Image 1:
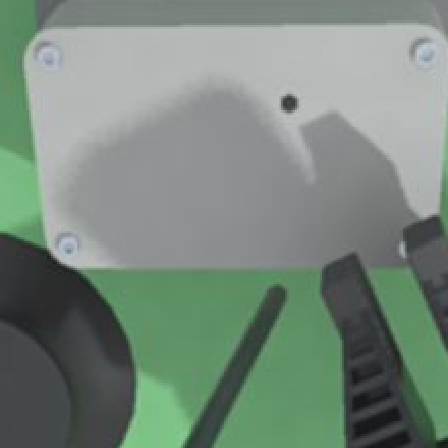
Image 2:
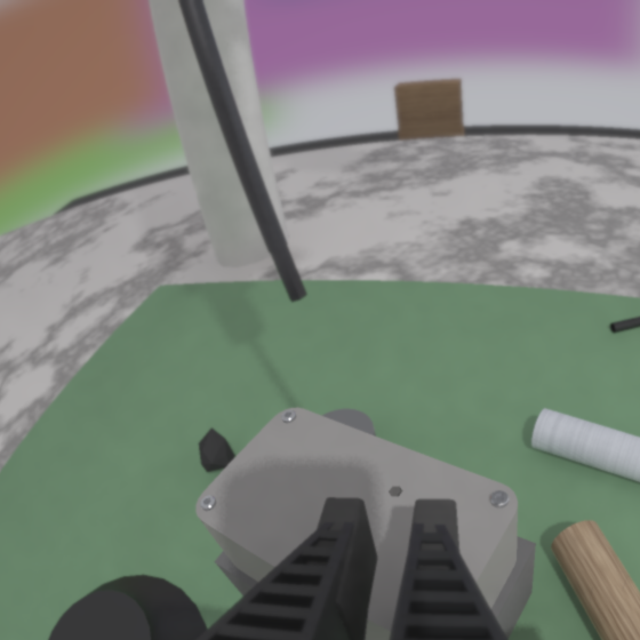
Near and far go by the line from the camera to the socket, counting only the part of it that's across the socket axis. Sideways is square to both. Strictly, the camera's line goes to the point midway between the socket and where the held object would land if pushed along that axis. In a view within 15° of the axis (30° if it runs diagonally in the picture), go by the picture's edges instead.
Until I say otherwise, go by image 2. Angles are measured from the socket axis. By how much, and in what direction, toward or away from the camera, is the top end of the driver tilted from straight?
8° away from the camera
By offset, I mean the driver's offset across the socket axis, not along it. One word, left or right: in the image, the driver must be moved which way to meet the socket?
right
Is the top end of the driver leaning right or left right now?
Left
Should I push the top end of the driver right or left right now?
Right
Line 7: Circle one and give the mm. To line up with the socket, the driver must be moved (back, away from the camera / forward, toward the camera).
Back, away from the camera, 7 mm
